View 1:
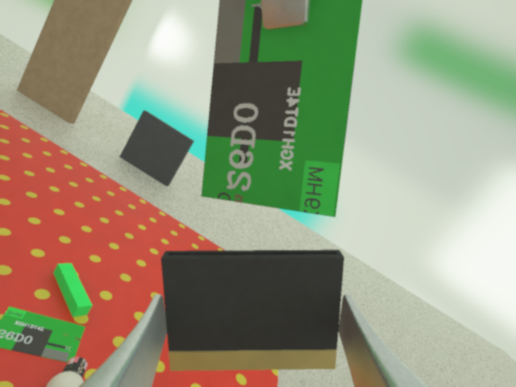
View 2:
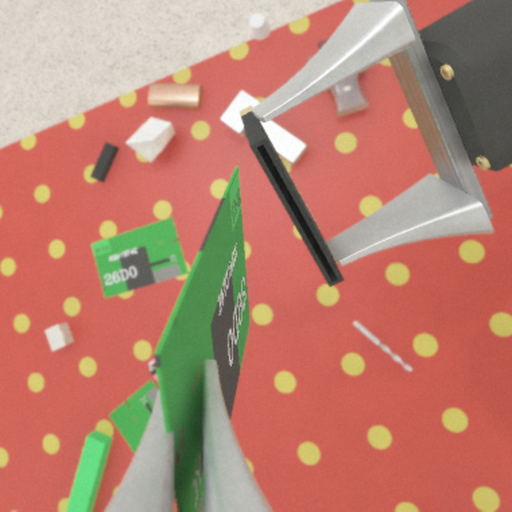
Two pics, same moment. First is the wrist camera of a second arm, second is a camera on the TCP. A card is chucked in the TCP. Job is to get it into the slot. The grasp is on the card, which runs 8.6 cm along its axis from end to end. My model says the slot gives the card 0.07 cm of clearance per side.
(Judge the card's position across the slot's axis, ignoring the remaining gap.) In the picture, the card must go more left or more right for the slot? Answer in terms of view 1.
More left
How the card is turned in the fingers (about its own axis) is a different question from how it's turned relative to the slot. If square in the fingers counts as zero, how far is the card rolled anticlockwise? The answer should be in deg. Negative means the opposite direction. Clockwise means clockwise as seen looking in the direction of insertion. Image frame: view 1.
6
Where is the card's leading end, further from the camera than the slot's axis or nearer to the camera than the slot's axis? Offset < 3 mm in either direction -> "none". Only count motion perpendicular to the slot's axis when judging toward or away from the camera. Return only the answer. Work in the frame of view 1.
Further
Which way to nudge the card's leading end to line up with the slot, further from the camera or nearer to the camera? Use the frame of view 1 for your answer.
Nearer
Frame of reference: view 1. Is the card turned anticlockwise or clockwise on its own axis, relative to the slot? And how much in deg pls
Clockwise, 24°
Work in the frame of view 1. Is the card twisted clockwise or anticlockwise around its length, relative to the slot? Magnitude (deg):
Clockwise, 24°
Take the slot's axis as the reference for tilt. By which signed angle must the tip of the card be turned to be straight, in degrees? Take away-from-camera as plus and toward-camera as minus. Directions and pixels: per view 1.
+11°
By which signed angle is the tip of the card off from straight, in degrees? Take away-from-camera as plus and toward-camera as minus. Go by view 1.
-11°
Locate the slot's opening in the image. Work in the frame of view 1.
(252, 253)
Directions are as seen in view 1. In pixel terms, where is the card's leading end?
(262, 206)
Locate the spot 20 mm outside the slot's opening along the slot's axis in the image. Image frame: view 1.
(252, 194)
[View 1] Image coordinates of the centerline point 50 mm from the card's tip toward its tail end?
(277, 70)
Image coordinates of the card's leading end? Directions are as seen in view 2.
(243, 248)
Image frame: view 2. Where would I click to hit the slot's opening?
(299, 216)
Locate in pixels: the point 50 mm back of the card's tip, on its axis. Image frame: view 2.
(214, 350)
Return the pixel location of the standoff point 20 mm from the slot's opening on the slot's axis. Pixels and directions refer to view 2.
(312, 246)
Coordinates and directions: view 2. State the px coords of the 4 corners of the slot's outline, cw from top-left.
(256, 148), (263, 144), (338, 279), (332, 281)
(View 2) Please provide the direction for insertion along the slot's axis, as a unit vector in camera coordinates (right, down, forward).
[0.02, -0.36, 0.93]
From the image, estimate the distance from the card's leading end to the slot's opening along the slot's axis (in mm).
10 mm
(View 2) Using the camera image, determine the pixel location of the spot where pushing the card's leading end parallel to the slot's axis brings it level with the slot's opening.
(240, 233)
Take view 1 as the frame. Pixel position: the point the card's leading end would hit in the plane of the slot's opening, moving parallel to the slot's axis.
(262, 230)
